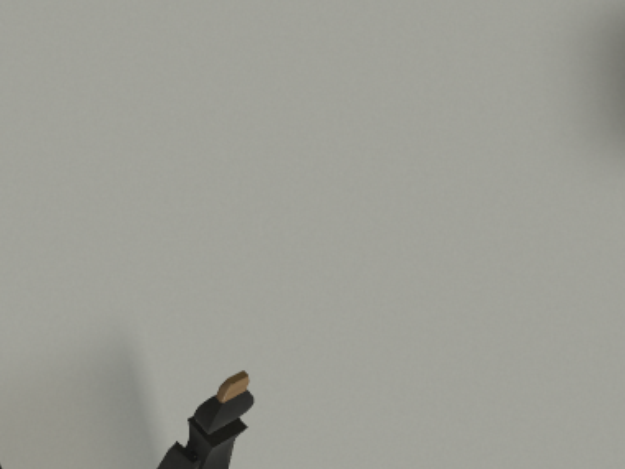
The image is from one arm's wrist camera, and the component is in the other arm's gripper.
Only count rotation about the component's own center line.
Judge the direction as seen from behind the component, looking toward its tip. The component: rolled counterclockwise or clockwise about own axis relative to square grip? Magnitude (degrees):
11° counterclockwise
